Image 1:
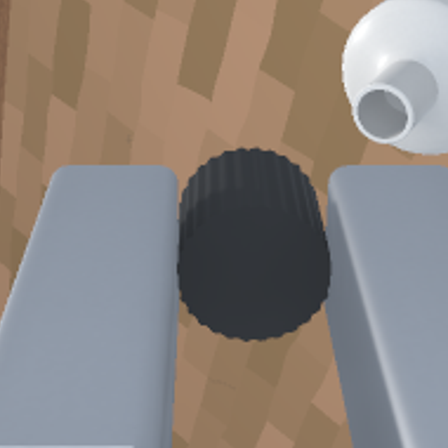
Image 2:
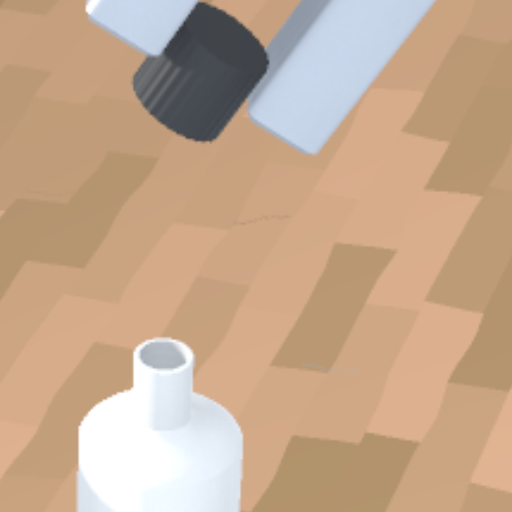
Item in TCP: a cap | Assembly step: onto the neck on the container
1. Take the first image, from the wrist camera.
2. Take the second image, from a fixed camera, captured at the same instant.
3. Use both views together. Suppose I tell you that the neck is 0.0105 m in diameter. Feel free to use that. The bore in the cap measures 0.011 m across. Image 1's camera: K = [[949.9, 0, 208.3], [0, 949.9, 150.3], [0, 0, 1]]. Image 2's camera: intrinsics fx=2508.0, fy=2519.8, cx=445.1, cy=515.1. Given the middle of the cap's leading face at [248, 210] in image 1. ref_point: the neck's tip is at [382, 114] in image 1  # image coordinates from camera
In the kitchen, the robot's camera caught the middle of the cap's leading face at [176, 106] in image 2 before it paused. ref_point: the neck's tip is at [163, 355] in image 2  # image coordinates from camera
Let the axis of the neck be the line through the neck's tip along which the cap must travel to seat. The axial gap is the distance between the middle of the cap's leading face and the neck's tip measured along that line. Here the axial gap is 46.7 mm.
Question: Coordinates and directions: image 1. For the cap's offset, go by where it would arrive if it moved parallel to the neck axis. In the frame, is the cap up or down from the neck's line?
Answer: It's up from the line in the frame.
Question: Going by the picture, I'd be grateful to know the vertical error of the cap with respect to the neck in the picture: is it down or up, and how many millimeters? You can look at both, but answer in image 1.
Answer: Up, 5 mm
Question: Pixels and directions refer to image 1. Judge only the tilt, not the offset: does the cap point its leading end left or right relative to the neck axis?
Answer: left
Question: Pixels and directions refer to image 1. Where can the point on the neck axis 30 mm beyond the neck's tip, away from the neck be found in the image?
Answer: [303, 191]
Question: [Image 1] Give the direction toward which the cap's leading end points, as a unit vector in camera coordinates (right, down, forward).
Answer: [0.00, -0.40, 0.92]
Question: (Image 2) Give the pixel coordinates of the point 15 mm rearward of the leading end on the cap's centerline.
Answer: [225, 38]
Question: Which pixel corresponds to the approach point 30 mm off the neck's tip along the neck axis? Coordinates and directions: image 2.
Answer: [168, 209]
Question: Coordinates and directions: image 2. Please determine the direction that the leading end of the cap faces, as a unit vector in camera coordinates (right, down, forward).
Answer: [-0.58, 0.65, 0.49]
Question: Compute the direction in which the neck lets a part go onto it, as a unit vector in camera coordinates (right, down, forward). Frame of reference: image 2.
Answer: [-0.10, 0.77, 0.63]
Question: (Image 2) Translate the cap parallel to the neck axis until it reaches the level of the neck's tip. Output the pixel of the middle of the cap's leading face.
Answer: [168, 338]
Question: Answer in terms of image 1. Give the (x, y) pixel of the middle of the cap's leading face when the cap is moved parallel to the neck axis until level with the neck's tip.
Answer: [385, 84]
